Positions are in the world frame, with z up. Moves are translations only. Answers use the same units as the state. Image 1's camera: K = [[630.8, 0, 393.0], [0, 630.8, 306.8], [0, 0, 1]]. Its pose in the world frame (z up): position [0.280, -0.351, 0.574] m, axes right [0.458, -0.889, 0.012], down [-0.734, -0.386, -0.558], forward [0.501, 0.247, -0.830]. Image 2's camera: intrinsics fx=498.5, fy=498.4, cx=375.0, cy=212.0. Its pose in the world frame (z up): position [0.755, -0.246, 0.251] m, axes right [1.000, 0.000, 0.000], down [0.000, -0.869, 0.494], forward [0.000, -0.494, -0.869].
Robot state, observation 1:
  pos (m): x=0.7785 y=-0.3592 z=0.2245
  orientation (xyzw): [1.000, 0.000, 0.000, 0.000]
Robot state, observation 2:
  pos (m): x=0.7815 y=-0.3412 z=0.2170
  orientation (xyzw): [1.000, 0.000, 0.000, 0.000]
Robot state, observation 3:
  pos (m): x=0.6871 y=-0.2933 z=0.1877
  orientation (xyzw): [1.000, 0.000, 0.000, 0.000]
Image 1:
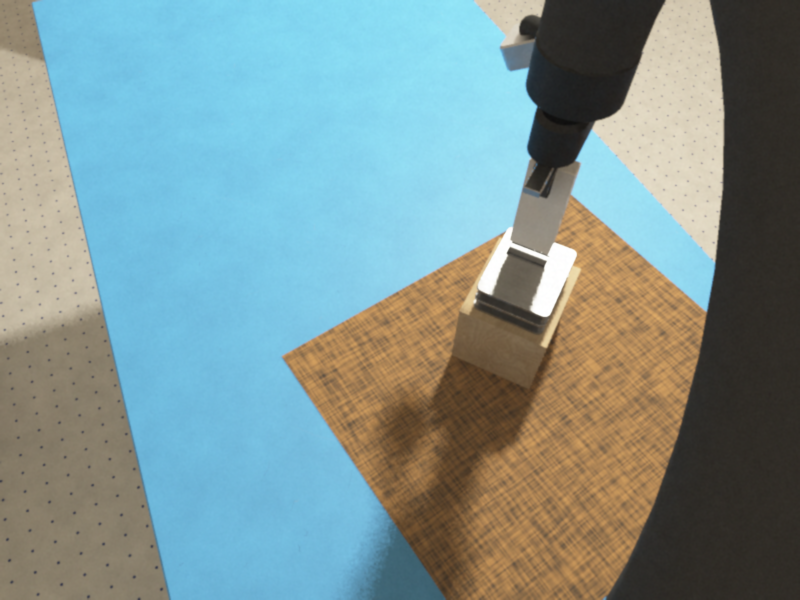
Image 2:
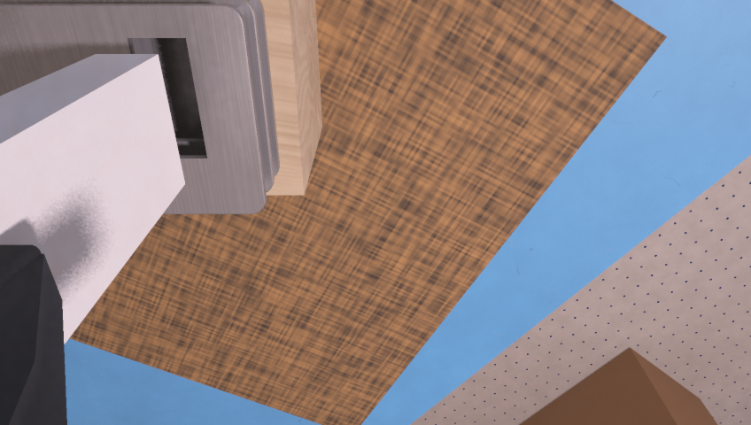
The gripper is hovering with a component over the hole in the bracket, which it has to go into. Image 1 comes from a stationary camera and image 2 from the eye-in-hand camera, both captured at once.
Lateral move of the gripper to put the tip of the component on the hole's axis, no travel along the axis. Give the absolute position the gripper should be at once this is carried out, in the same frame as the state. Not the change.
x=0.6874 y=-0.2933 z=0.1877

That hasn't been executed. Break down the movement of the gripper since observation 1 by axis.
x=-0.0914 y=0.0659 z=-0.0368
